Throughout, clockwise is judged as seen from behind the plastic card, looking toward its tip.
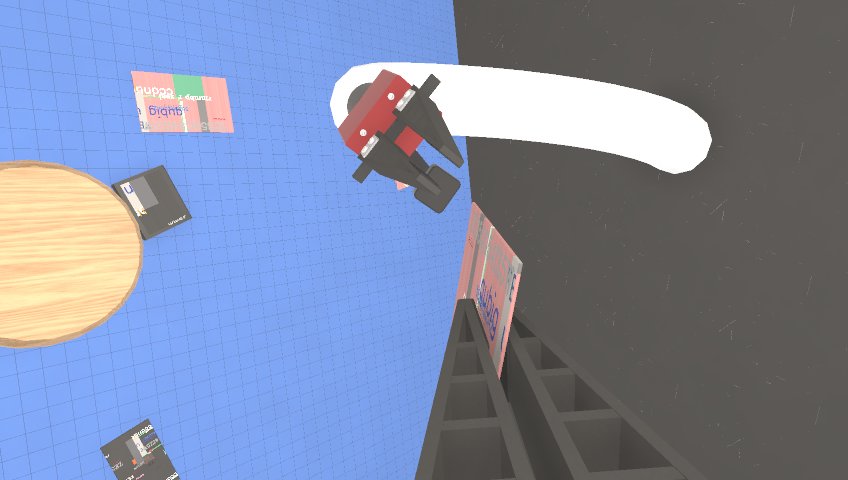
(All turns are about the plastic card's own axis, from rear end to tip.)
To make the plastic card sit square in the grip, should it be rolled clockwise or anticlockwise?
Anticlockwise

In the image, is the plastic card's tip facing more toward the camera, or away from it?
Away
